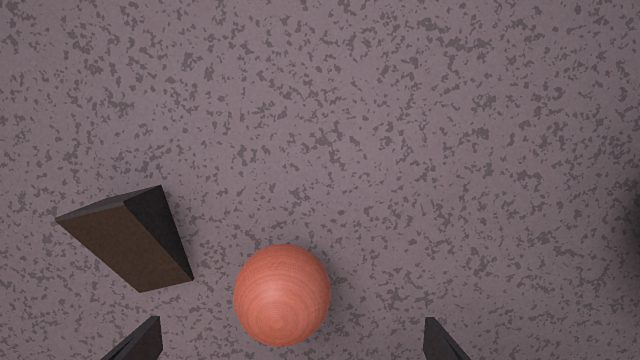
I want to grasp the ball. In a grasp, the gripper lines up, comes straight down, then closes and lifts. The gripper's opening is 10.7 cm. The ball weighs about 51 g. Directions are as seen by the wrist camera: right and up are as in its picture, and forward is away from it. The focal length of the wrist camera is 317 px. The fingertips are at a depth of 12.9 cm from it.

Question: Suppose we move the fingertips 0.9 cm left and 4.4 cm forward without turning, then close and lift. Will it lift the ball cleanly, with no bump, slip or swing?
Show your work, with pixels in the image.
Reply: Open fingertips: (185, 293) and (381, 294)
Their height above the table: 3.4 cm
Way in: clear.
The fingers overlap it by 2.1 cm from their tips.
Width at the pads: 5.2 cm
Once gripped, the pads press on it about 10° from head-on.
Weight: about 51 g
Center of mass: (283, 292), 0.3 cm horizontally from the middle of where it's gripped
The pads can hold that.
Answer: Yes.
